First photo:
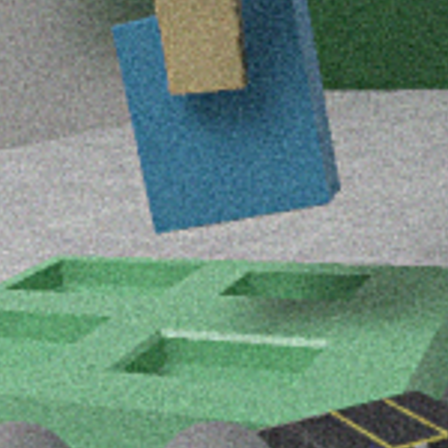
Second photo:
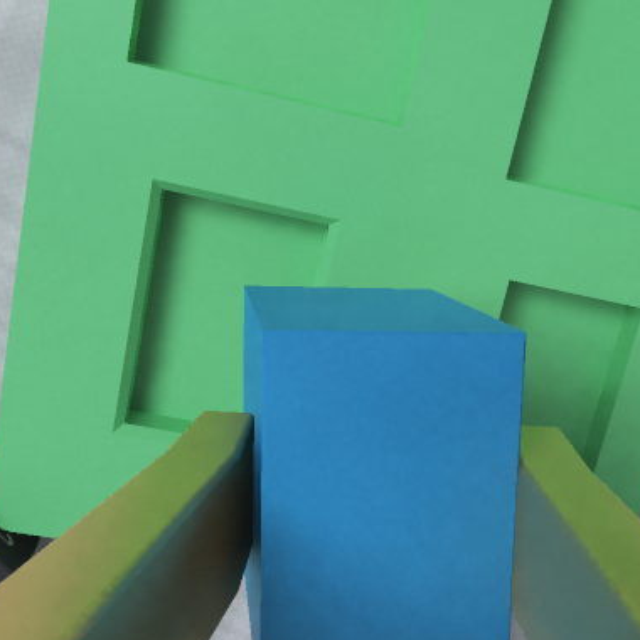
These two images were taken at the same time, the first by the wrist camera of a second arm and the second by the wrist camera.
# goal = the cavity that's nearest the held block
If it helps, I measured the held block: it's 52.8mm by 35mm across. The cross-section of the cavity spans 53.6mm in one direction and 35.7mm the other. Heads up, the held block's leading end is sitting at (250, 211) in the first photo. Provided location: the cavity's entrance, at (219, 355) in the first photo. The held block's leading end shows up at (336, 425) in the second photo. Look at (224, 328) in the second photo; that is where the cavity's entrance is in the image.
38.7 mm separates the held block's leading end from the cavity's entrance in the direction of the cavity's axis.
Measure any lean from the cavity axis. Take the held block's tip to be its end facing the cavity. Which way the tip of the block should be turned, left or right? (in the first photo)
It should be turned to the left.

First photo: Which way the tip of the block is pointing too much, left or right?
It points too much to the right.

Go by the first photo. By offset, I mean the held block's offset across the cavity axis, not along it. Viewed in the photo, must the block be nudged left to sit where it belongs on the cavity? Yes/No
Yes

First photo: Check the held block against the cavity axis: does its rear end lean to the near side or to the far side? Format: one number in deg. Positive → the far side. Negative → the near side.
6

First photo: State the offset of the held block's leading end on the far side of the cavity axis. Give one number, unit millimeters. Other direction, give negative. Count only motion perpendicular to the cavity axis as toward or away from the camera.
21.1

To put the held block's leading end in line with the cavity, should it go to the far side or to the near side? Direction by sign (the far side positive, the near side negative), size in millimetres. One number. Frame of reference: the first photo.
-21.1

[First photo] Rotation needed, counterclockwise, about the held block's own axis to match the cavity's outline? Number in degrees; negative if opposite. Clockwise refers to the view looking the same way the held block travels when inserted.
-10

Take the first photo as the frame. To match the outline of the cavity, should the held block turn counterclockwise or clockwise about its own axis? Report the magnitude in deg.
Clockwise, 10°

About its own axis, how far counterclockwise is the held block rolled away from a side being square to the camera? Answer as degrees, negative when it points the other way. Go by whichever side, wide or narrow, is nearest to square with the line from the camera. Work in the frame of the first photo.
-11
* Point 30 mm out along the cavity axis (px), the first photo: (212, 258)
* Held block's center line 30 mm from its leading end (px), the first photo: (231, 116)
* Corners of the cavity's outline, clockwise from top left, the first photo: (113, 368), (163, 330), (324, 341), (287, 384)
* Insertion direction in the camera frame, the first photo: [0.10, 0.97, 0.24]
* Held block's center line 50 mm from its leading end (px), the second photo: (377, 499)
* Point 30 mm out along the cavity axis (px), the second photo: (215, 370)
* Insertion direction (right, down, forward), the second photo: [-0.13, -0.33, 0.93]
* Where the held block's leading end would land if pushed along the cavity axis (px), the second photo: (329, 364)
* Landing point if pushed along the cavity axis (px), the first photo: (257, 330)

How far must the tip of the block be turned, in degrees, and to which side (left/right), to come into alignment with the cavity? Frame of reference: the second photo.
4 degrees, right

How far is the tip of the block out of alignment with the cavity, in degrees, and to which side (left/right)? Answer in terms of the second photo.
4 degrees, left

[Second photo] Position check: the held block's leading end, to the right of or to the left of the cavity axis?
Right

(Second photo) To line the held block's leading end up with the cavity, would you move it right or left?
Left

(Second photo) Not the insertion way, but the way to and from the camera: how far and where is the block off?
7.4 mm too far from the camera
